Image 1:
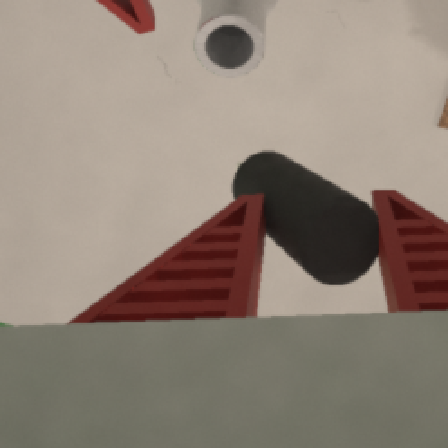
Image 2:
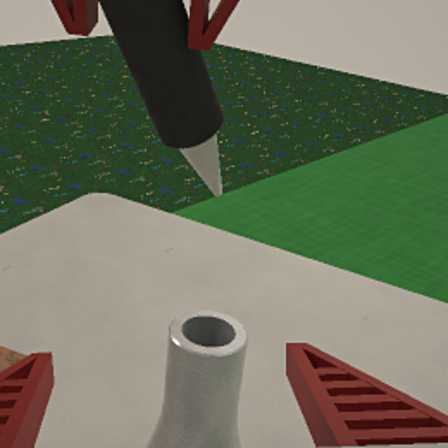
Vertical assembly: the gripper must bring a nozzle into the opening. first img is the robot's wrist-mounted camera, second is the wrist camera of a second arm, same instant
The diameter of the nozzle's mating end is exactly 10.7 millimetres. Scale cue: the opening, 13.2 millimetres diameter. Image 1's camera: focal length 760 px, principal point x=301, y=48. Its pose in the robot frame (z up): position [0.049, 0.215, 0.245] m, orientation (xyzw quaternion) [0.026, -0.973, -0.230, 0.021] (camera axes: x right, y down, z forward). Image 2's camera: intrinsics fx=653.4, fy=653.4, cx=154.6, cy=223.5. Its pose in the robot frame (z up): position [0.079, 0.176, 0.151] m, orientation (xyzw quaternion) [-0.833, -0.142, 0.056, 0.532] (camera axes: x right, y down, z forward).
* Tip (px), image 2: x=218, y=193
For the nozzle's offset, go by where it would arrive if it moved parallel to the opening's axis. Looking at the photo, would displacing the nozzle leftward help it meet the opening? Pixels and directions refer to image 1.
Yes
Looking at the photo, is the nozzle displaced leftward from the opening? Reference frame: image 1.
No
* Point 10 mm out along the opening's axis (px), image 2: x=212, y=295
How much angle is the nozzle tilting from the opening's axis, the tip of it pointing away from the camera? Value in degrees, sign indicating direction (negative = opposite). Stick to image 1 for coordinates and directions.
25
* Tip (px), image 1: x=239, y=165
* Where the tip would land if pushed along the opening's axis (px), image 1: x=244, y=106
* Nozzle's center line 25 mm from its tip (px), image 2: x=186, y=114
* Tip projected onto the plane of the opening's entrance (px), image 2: x=208, y=290
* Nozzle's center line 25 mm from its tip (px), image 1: x=270, y=188
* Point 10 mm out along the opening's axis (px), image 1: x=227, y=64
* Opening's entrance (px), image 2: x=208, y=331
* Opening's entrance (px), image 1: x=229, y=47
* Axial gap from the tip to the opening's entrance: 28 mm
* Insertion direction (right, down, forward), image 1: [-0.03, -0.45, 0.89]
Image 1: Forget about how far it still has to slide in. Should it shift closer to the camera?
Yes
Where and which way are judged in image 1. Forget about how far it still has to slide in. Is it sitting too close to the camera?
No
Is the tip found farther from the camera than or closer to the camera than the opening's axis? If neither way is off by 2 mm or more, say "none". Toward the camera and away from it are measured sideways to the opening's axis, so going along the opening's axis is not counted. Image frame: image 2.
Farther
